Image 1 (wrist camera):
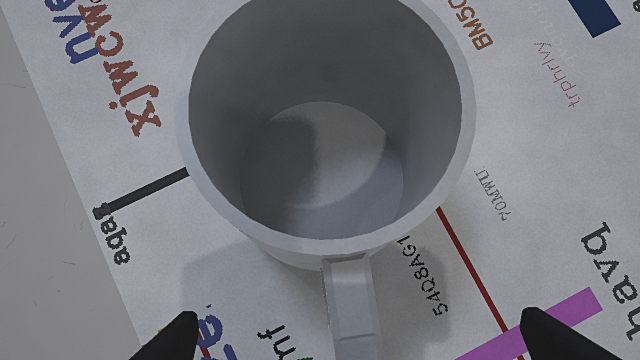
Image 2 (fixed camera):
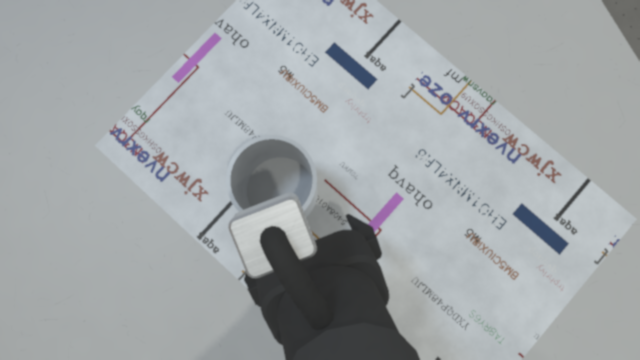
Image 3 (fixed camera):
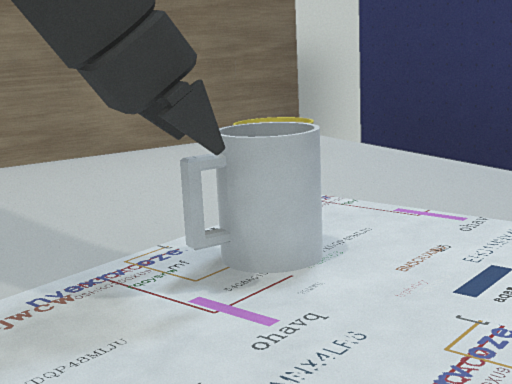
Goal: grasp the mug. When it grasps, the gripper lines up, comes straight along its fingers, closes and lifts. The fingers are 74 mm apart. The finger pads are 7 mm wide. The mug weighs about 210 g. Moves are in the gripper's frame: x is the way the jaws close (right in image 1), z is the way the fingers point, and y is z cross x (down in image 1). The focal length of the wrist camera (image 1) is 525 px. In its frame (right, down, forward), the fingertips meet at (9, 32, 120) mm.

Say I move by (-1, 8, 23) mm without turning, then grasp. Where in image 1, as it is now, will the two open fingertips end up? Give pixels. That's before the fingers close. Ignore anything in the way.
(214, 294) and (482, 291)

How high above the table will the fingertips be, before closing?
65 mm

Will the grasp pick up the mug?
Yes.
